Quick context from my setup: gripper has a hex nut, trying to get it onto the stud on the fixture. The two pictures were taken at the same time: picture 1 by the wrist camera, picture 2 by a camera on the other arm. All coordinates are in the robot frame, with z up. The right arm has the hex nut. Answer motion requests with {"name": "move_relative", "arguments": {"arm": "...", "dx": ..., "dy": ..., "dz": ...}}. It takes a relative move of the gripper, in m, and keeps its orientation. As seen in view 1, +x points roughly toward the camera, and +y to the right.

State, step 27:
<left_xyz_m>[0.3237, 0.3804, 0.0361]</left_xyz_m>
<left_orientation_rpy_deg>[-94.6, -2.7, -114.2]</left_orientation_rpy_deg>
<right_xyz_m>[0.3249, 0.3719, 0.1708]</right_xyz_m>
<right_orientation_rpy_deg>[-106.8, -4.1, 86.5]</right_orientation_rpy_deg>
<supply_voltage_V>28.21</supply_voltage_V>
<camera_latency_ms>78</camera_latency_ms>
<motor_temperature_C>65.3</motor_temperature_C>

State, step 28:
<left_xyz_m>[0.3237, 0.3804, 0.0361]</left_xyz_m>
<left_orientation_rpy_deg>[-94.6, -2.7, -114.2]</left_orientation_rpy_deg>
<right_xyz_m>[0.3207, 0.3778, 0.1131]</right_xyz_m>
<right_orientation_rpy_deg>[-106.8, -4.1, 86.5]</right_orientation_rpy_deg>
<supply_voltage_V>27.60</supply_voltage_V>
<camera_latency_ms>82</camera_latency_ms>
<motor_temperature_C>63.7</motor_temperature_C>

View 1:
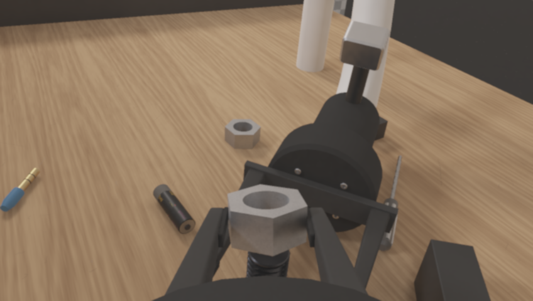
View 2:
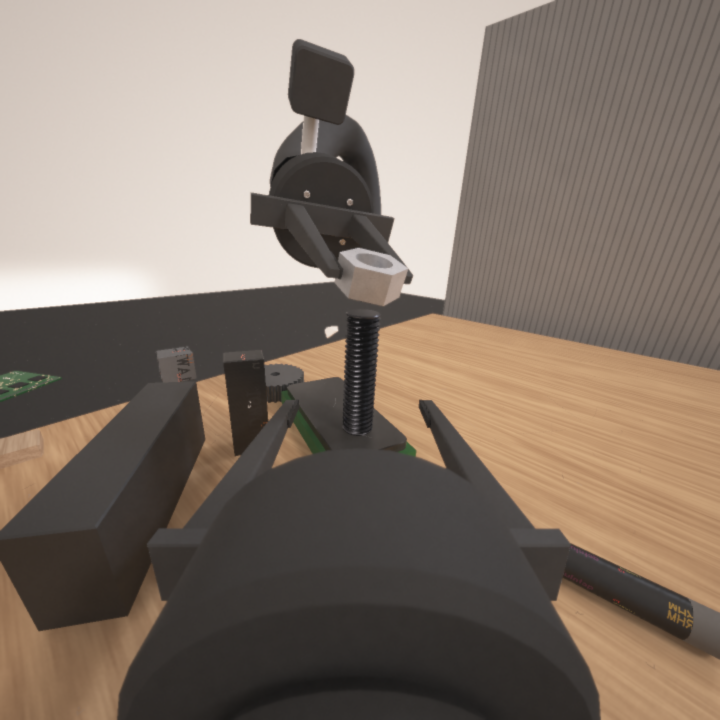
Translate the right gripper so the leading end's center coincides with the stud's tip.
{"name": "move_relative", "arguments": {"arm": "right", "dx": -0.0023, "dy": 0.0024, "dz": -0.0119}}

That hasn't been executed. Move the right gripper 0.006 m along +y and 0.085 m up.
{"name": "move_relative", "arguments": {"arm": "right", "dx": 0.0000, "dy": 0.0060, "dz": 0.0850}}

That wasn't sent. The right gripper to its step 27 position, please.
{"name": "move_relative", "arguments": {"arm": "right", "dx": 0.0042, "dy": -0.0059, "dz": 0.0577}}
